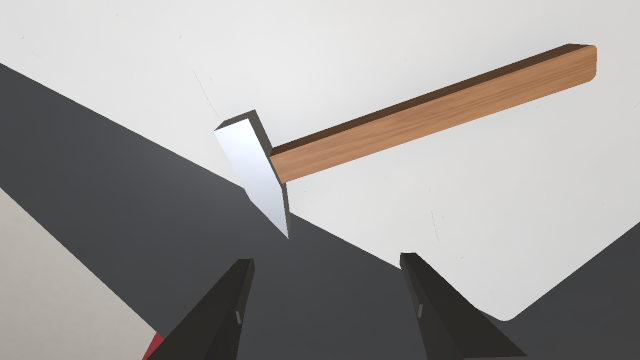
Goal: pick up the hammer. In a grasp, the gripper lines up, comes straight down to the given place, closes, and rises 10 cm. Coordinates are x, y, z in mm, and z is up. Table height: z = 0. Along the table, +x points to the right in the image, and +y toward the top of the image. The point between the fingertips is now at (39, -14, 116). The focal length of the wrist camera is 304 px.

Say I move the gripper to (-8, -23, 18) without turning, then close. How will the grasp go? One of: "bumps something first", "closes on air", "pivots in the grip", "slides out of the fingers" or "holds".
holds
